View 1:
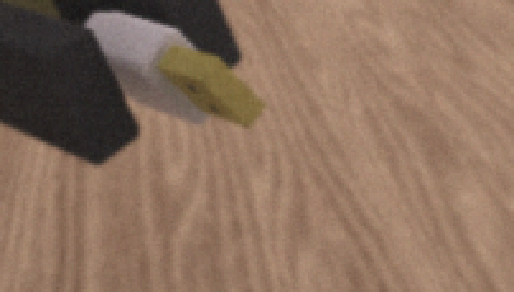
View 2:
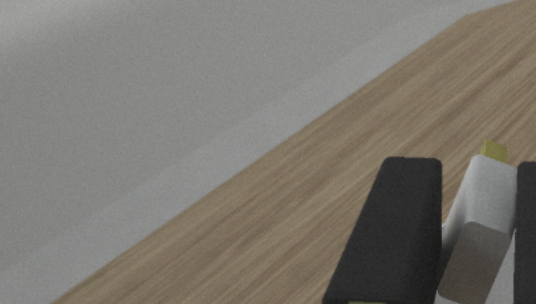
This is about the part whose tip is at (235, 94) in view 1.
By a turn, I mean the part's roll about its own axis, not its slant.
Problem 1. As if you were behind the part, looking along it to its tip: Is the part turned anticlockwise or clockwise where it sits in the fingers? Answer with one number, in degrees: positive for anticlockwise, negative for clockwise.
-19.9

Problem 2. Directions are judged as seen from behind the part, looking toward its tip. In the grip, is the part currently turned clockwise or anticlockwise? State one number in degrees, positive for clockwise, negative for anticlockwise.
19.9
